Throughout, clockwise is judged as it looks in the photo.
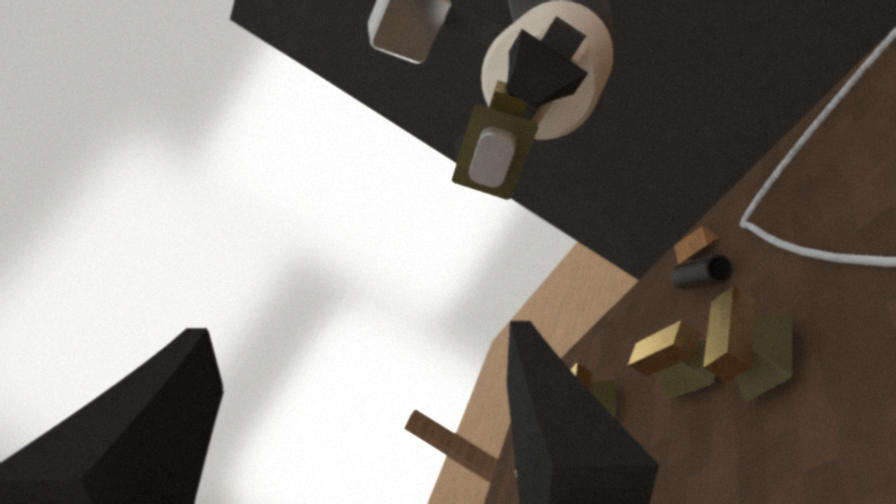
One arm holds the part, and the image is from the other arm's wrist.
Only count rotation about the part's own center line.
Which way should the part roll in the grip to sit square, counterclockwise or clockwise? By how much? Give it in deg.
Clockwise, 12.0°
